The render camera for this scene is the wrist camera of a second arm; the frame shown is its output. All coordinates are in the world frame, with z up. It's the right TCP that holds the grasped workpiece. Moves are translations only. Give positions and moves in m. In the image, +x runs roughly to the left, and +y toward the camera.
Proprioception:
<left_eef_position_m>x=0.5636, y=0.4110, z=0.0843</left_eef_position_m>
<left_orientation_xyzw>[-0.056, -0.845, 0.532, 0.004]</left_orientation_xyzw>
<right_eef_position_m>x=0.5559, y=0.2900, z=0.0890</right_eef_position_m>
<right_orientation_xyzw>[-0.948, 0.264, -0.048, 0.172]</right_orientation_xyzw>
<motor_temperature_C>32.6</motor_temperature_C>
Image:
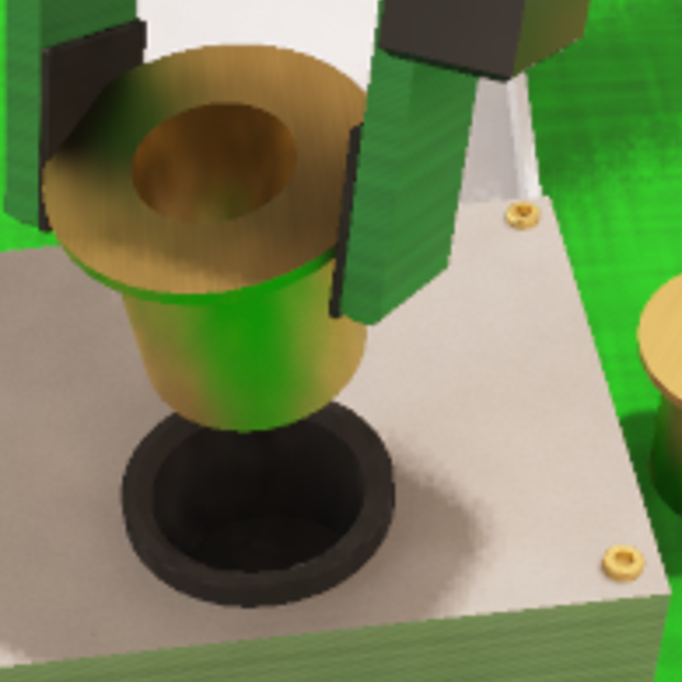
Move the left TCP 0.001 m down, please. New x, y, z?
x=0.5636, y=0.4110, z=0.0833

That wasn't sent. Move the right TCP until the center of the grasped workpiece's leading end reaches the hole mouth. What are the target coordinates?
x=0.5577, y=0.2930, z=0.0649
